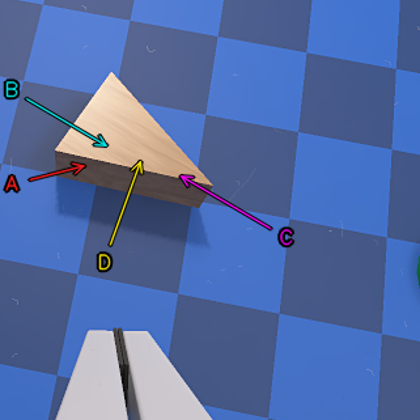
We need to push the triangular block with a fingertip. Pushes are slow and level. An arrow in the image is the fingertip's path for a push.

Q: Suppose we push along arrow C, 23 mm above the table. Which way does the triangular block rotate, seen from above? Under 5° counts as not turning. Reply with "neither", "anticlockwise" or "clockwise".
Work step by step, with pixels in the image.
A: The push goes from [270, 228] to [181, 176].
In the image, it goes mostly left.
The center of mass is at [123, 149]. Projected to the push's height, it's at [124, 143].
The push's line passes through the center of mass.
Pushing left, through the center of mass, slides it with almost no turn.
Answer: neither
